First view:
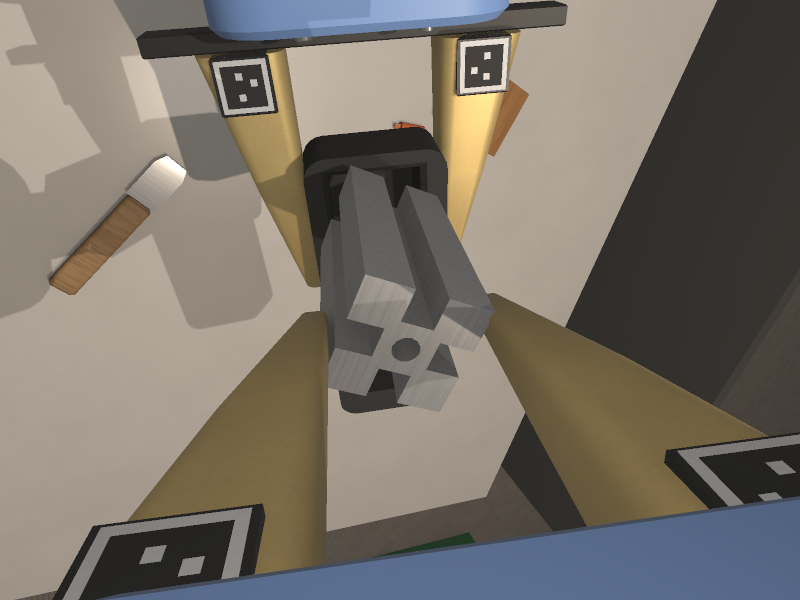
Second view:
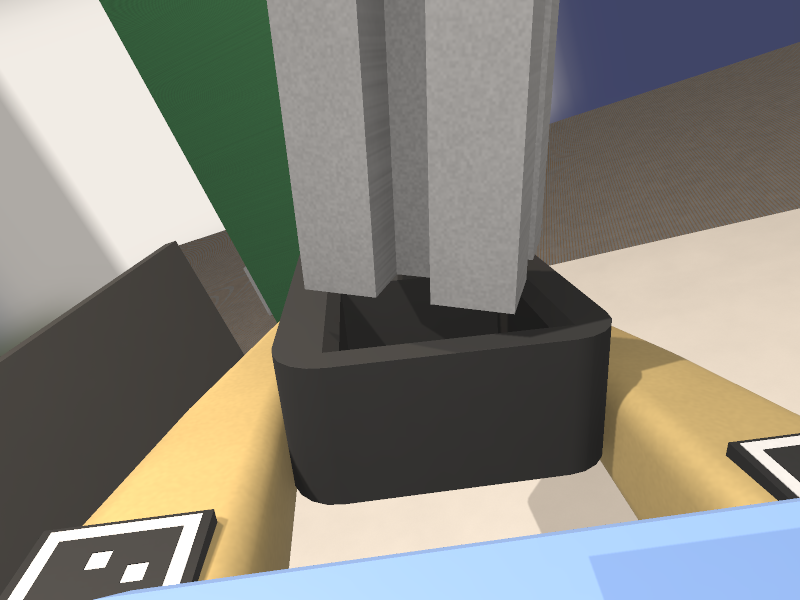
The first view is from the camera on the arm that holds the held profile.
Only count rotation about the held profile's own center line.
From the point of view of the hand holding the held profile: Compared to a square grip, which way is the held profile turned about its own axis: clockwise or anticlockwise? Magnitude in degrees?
25° clockwise
